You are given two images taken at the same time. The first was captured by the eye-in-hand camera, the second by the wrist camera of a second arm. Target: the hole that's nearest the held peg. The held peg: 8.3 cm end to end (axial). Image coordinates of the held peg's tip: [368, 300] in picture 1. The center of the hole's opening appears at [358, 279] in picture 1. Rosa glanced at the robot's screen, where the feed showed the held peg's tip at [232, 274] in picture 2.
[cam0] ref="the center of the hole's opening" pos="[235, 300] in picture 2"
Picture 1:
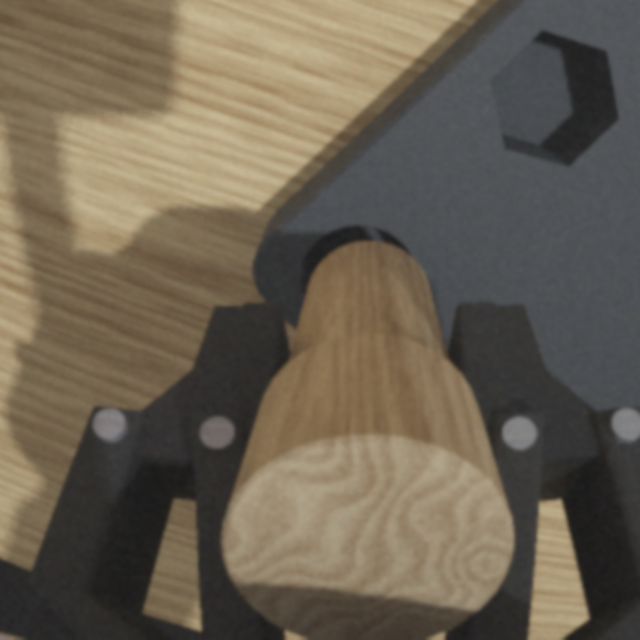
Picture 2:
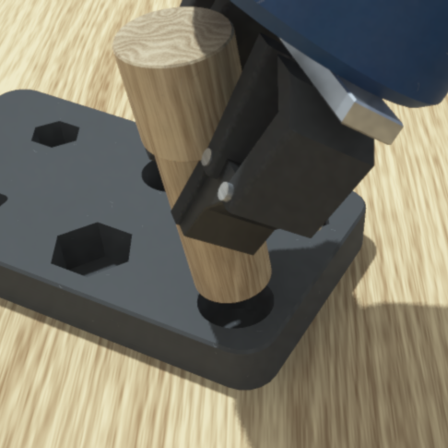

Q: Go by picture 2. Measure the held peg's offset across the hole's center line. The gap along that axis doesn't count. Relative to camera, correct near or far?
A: Near

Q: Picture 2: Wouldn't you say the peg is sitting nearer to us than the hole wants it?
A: No

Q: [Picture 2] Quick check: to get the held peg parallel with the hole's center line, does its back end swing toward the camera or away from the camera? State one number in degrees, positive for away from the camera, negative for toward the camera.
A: 2

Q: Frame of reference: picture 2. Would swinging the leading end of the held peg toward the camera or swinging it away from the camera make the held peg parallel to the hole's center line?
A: toward

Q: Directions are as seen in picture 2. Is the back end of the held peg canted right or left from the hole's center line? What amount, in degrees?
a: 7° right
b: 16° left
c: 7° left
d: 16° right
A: c

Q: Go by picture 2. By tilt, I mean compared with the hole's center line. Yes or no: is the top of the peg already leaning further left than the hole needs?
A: yes
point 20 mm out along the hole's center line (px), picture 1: [357, 322]
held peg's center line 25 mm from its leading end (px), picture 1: [368, 346]
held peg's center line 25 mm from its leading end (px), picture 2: [218, 216]
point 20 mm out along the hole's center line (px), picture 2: [232, 255]
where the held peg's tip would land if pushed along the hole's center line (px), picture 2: [234, 296]
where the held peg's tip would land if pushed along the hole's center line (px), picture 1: [368, 280]
